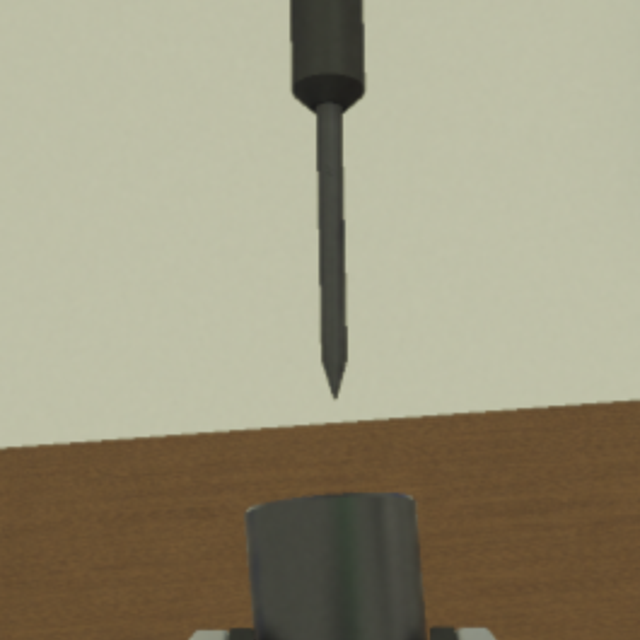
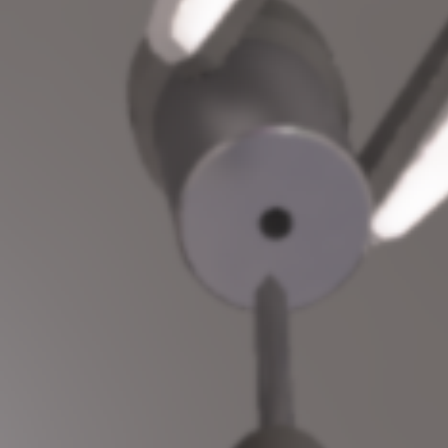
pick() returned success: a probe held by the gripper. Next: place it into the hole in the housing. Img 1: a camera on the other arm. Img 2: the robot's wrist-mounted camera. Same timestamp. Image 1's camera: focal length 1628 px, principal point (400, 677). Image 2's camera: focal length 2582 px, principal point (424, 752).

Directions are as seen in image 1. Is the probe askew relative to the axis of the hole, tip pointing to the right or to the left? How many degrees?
3 degrees left

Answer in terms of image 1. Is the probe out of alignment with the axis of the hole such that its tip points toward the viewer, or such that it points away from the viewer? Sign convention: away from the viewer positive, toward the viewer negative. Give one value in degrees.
-5

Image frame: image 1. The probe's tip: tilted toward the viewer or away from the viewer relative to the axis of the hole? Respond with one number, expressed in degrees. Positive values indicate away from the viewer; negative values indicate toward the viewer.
-5

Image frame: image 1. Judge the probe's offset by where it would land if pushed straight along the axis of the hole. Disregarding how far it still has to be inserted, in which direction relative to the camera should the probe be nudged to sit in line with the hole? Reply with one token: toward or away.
toward

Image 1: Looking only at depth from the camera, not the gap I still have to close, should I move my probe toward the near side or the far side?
Toward the near side.
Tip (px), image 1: (335, 399)
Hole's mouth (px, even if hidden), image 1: (329, 504)
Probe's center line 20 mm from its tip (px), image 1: (330, 195)
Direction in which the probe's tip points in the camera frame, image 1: [0.03, 0.99, -0.11]
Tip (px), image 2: (269, 275)
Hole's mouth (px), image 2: (276, 223)
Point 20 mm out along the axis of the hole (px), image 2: (311, 330)
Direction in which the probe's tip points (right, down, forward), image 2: [-0.07, -0.59, 0.81]
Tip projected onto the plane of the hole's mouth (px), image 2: (253, 224)
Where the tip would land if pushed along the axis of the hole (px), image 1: (343, 504)
